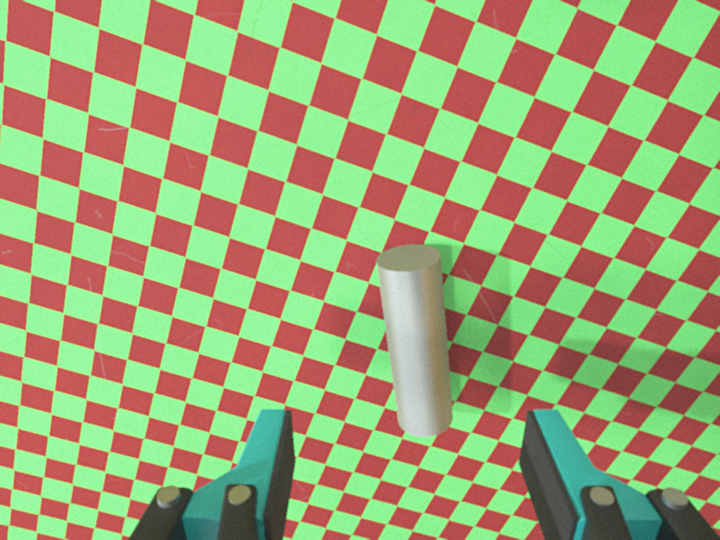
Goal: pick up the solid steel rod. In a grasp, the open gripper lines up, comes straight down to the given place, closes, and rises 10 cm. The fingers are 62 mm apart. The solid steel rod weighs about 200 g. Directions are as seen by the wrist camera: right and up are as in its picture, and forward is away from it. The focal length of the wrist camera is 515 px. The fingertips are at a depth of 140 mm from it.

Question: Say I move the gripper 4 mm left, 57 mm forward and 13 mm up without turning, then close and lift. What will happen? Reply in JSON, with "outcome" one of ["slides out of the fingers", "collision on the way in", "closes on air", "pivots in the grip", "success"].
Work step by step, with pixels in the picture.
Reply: Open fingertips: [303, 355] and [465, 355]
Their height above the table: 7 mm
Way in: clear.
The fingers overlap it by 15 mm from their tips.
Width at the pads: 22 mm
Once gripped, the pads press on it head-on.
Weight: about 200 g
Center of mass: [417, 343], 8 mm horizontally from the middle of where it's gripped
The pads can hold that.
Answer: {"outcome": "success"}

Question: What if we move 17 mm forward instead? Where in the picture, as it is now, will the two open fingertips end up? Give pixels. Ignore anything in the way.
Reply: [300, 418] and [504, 418]

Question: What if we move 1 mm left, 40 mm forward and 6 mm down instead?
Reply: [306, 416] and [483, 416]

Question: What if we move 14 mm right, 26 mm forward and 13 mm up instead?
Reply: [347, 369] and [540, 369]

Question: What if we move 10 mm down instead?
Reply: [293, 474] and [522, 475]

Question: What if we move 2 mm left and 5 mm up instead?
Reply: [285, 417] and [514, 417]
